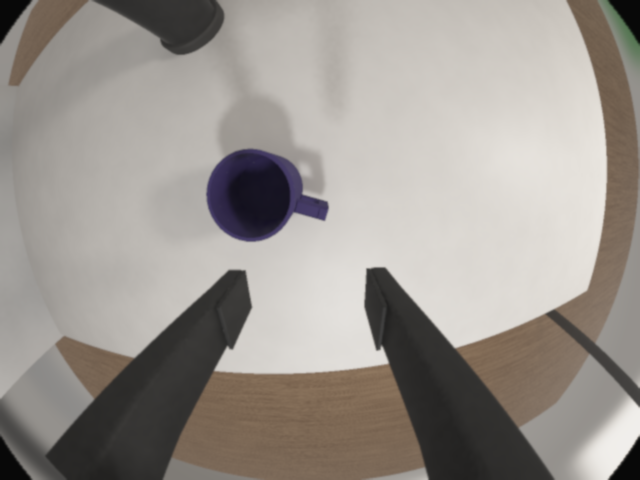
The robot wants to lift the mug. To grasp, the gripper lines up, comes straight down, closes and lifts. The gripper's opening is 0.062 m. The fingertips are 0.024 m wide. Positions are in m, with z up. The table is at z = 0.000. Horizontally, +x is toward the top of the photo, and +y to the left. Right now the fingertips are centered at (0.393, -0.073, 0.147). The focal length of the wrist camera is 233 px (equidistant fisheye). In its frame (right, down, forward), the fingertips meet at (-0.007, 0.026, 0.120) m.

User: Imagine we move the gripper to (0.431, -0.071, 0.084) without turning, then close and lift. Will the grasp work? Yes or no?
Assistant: No
